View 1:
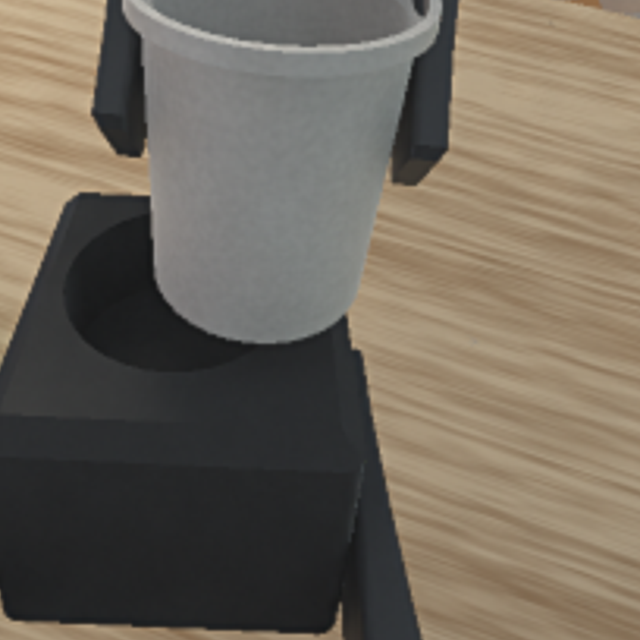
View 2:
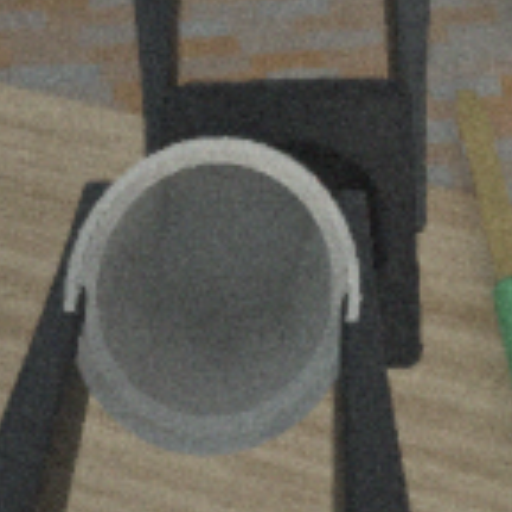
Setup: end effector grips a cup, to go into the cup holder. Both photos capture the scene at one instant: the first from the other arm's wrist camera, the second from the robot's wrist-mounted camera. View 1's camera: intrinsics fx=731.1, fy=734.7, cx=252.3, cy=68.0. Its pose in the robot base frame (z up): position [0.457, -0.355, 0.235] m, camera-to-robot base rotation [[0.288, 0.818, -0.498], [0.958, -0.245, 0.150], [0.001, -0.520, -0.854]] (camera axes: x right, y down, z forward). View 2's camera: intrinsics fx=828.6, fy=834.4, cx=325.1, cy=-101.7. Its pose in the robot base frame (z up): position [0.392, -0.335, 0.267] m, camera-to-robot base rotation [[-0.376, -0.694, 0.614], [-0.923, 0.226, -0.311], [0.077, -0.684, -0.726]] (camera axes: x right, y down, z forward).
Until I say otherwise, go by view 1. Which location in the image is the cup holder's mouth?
[179, 280]
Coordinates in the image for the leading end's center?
[257, 262]
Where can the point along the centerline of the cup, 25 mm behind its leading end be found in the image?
[275, 54]
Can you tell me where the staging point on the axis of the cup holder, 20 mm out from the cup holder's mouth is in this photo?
[180, 130]
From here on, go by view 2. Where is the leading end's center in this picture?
[233, 227]
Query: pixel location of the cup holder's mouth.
[297, 238]
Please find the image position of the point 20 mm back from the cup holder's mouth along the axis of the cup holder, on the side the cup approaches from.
[304, 274]
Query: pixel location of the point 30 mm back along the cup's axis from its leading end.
[215, 286]
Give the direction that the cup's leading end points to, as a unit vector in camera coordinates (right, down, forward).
[-0.05, 0.19, 0.98]
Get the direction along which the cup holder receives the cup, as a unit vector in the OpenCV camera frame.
[-0.07, 0.19, 0.98]
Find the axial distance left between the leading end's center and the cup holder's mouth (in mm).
5.6 mm
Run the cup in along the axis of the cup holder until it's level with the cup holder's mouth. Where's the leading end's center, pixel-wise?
[234, 219]
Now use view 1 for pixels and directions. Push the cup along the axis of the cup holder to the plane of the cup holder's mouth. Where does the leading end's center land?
[255, 301]
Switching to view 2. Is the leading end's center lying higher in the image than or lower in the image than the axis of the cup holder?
higher
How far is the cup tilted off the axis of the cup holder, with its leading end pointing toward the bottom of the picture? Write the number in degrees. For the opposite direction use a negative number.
0
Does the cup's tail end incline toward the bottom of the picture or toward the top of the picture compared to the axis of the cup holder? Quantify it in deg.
0°
